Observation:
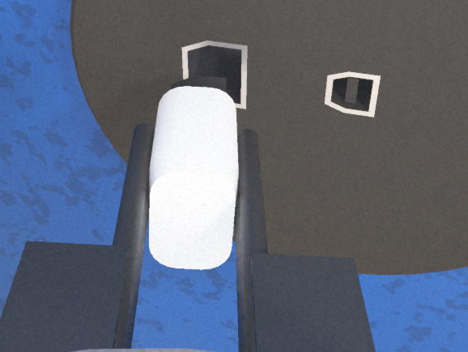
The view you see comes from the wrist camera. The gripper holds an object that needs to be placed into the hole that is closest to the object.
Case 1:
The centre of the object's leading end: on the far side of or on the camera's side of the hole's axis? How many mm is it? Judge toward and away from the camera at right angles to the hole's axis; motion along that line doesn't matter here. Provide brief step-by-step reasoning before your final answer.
Tip at (197, 106), hole at (214, 73)
Gap along the axis ≈ 10.8 mm
Pushed straight in, it lands at (209, 73)
Its miss has a component of 1.0 px away from the camera
Scale that way ≈ 3.58 px/mm
Offset = 1.0 / 3.58 = 0.3 mm
=> Far side, 0.3 mm
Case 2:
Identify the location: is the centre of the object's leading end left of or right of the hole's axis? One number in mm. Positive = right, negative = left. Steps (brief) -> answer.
Tip at (197, 106), hole at (214, 73)
Gap along the axis ≈ 10.8 mm
Pushed straight in, it lands at (209, 73)
Its miss has a component of 4.7 px left
Scale that way ≈ 4.76 px/mm
Offset = 4.7 / 4.76 = 1.0 mm
=> -1.0
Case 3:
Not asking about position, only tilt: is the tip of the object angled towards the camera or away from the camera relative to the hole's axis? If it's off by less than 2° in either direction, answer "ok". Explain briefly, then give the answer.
If it were straight, the object would be seen about 44° from end-on
It's seen about 30° from end-on
Its tail end leans 44 - 30 = 14° towards the camera, so its tip points away from the camera
=> Away
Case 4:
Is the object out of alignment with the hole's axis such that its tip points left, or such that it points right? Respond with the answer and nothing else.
Left
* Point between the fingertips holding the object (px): (194, 154)
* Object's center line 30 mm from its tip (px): (192, 199)
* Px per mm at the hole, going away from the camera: 3.6
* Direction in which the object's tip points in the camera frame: [0.03, -0.44, 0.90]
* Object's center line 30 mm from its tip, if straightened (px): (154, 222)
